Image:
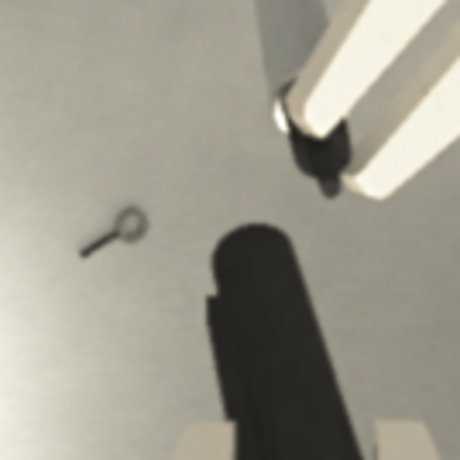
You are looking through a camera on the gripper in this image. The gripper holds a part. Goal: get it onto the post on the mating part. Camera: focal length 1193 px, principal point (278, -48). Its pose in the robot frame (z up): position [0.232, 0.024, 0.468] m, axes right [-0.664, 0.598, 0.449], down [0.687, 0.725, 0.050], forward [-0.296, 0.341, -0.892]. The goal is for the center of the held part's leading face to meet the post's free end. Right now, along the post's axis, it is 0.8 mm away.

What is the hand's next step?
Swing the part's back end 5 deg left, pivoting on its leading end. Move the part 14.5 mm right and 9.9 mm closer to the camera. Then guide it straight on.

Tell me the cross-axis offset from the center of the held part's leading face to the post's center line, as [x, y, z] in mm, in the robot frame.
[-15.5, -1.8, 8.2]

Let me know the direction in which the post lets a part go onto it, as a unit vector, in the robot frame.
[-0.47, 0.00, -0.88]

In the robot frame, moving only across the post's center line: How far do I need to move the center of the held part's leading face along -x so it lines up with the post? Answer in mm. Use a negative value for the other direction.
15.5
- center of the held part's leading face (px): (252, 258)
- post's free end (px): (331, 189)
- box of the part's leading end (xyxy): [210, 221, 294, 293]
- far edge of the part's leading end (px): (258, 292)
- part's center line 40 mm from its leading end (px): (300, 435)
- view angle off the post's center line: 34 deg
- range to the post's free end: 19.7 cm
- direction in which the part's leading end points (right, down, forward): [-0.18, -0.36, 0.92]
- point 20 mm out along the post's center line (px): (348, 264)
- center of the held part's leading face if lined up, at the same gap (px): (332, 192)
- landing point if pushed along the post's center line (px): (252, 255)
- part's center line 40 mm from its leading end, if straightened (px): (272, 439)
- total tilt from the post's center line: 5 deg
